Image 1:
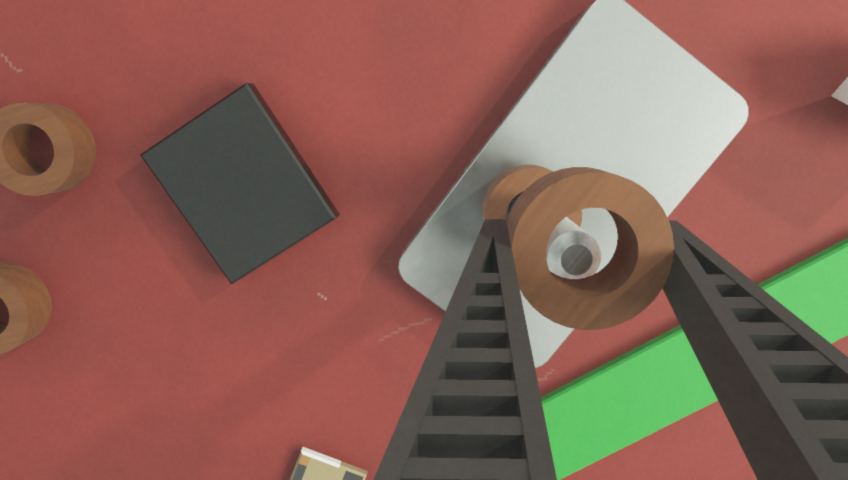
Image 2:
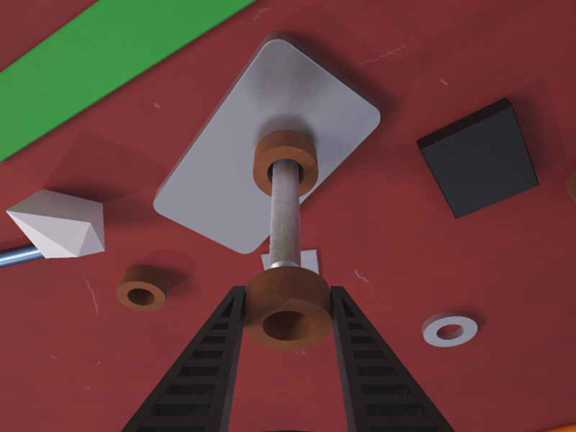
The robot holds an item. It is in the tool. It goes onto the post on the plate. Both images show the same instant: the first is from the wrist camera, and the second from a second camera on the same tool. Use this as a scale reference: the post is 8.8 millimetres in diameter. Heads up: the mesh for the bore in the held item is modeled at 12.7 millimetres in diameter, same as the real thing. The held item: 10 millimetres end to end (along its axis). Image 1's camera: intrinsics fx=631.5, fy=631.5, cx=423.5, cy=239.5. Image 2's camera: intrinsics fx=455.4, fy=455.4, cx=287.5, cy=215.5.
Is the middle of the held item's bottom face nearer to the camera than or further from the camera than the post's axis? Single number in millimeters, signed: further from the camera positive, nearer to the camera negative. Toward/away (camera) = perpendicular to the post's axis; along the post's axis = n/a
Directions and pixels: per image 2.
4
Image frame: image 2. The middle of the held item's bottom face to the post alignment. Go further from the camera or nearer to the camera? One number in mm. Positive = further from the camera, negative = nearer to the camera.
-4
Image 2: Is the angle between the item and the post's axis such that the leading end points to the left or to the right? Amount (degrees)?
0.0°
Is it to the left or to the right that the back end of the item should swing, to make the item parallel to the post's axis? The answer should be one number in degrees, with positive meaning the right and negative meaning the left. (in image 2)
0.0
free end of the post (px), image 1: (576, 260)
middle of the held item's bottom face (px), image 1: (576, 239)
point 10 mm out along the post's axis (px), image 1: (591, 275)
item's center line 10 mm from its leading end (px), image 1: (591, 252)
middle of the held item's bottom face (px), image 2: (287, 293)
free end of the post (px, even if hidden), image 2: (285, 277)
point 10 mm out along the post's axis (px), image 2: (284, 307)
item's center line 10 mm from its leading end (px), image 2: (287, 325)
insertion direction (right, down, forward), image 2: [0.00, -0.66, 0.75]
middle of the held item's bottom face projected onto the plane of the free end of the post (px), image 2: (287, 286)
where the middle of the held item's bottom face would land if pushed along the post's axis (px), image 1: (572, 236)
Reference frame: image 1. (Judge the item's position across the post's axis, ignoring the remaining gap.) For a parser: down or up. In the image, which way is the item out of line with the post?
up
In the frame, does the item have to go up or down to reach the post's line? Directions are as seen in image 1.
It has to go down in the frame.
